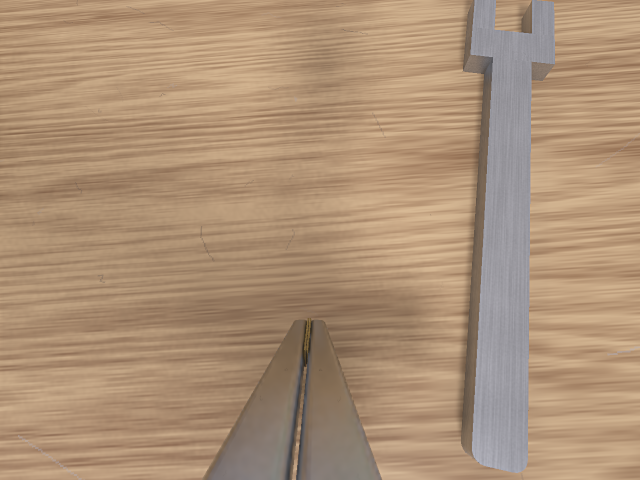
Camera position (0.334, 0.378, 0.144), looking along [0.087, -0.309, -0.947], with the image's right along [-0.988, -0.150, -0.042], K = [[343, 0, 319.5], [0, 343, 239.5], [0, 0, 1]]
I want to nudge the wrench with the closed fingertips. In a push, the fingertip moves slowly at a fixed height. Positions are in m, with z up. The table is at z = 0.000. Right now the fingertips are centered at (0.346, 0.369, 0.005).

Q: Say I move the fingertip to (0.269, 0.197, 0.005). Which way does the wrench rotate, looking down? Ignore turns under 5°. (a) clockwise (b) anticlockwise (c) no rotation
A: a

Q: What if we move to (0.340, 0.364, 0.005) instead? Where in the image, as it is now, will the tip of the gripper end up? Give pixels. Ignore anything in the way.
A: (325, 317)

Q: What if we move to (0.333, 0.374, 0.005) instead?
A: (340, 344)
